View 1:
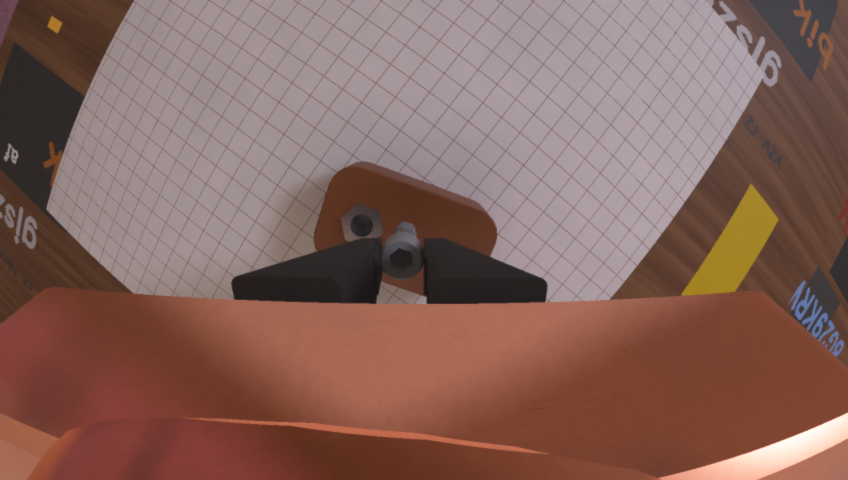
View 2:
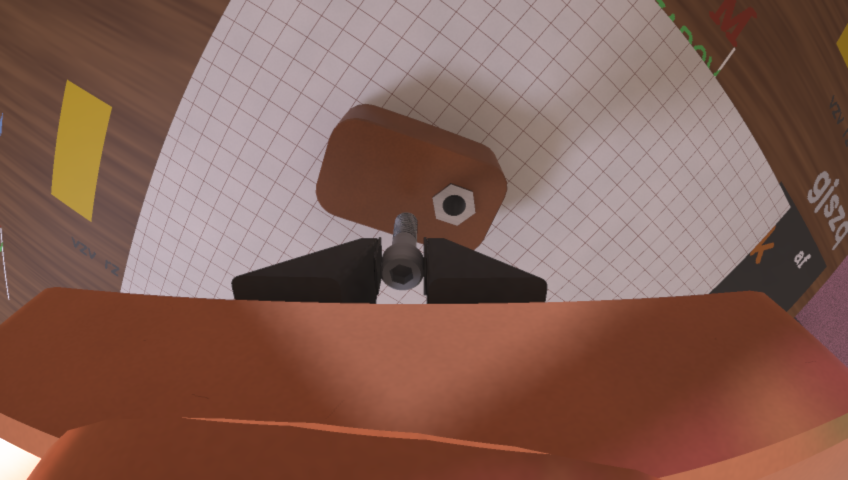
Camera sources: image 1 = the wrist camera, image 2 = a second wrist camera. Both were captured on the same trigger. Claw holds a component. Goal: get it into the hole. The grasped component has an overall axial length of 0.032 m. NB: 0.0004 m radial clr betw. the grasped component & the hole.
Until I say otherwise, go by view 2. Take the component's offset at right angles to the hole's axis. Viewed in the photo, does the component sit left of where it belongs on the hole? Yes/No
Yes
